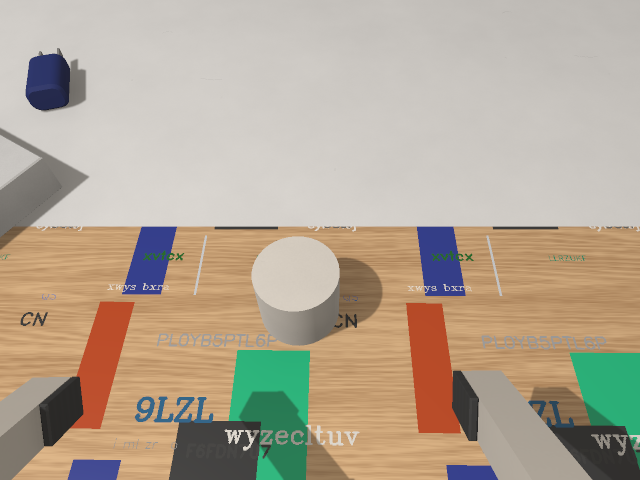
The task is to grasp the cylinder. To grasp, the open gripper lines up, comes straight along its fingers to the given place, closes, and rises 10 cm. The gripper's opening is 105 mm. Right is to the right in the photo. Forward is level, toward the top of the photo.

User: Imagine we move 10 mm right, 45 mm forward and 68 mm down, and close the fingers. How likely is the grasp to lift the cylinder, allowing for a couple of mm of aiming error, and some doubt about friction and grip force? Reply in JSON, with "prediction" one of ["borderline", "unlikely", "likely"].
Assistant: {"prediction": "unlikely"}

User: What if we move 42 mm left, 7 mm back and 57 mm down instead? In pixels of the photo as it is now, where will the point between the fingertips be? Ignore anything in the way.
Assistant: (170, 462)

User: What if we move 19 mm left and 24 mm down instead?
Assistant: (217, 417)

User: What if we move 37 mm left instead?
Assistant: (137, 393)

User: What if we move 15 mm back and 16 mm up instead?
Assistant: (255, 434)

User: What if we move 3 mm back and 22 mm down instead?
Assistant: (273, 425)

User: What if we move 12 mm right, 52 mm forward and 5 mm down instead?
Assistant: (310, 250)

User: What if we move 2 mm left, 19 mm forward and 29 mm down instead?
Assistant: (273, 366)

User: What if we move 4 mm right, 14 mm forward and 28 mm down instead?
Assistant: (289, 377)
